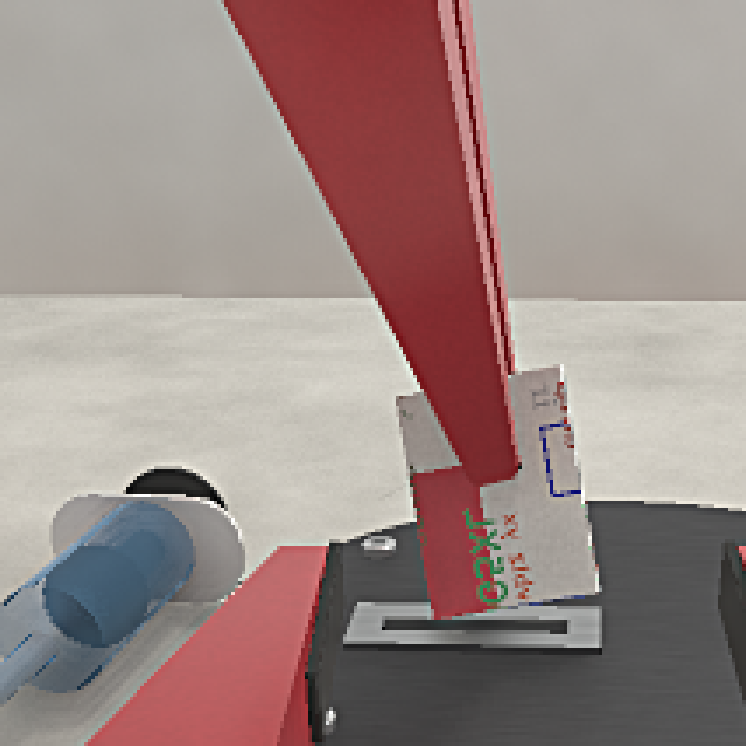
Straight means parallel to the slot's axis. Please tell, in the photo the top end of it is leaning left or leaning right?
left

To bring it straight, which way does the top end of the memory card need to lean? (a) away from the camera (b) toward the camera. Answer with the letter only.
b

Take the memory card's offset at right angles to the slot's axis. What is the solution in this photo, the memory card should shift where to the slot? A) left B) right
A

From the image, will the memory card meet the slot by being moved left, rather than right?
Yes
